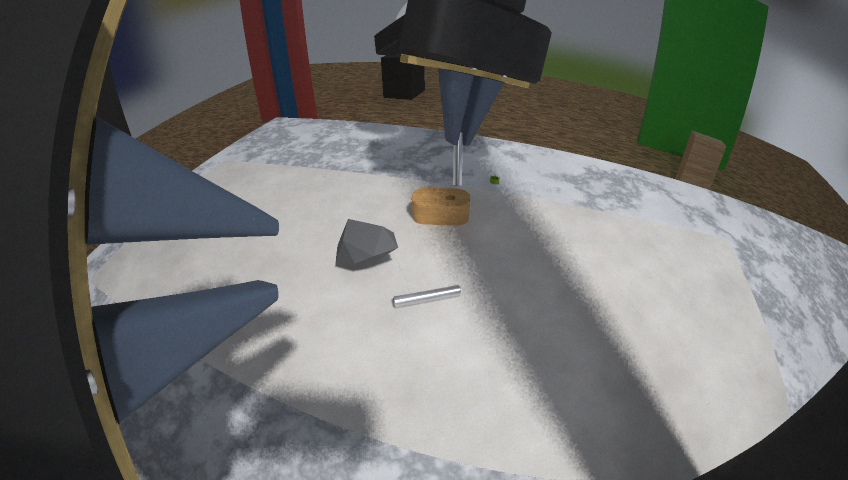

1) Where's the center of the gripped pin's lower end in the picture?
[457, 185]
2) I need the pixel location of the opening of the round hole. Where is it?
[450, 197]
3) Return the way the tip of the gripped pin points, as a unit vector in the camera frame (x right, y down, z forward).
[0.00, 0.95, 0.32]
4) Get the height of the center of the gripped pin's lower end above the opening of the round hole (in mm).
9.2
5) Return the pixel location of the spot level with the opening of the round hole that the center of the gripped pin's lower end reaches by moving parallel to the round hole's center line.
[457, 194]
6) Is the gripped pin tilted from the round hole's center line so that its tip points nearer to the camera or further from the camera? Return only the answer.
nearer
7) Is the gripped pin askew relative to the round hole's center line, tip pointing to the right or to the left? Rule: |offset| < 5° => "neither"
neither
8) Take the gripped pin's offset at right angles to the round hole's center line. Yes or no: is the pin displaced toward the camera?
No
